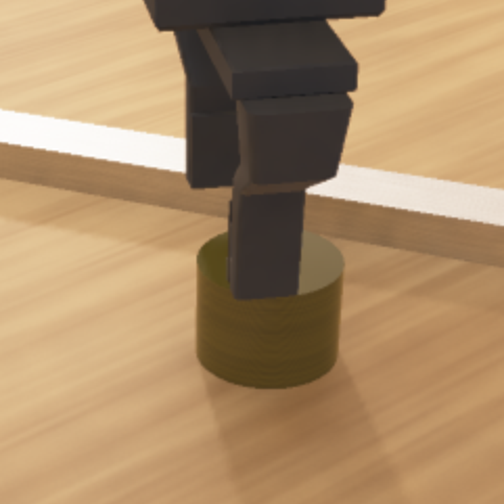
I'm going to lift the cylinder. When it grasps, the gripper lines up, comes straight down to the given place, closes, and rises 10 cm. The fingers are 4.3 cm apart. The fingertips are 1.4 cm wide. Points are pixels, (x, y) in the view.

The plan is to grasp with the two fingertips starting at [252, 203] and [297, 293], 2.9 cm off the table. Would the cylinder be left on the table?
Yes.
